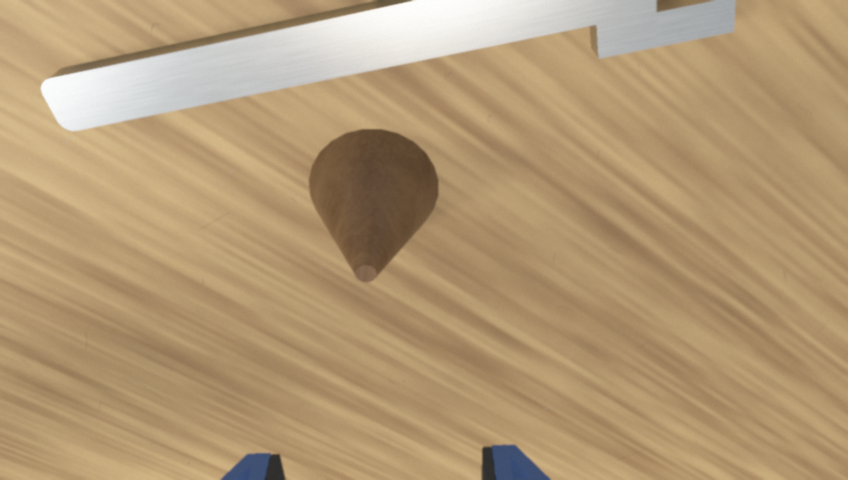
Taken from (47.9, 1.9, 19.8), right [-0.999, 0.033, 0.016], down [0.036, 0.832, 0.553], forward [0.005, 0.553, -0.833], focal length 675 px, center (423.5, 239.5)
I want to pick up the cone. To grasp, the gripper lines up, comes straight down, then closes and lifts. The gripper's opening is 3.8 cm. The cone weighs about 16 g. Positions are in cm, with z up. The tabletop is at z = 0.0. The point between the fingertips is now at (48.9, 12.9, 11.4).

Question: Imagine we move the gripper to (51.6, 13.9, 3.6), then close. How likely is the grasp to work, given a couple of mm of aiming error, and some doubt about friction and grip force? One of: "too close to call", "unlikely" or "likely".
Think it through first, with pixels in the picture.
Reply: Open fingertips: (242, 280) and (369, 275)
Their height above the table: 3.6 cm
Way in: a finger hits the cone at (368, 280).
Answer: unlikely

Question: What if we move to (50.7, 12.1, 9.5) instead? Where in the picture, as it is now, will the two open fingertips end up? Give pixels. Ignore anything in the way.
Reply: (211, 379) and (391, 373)
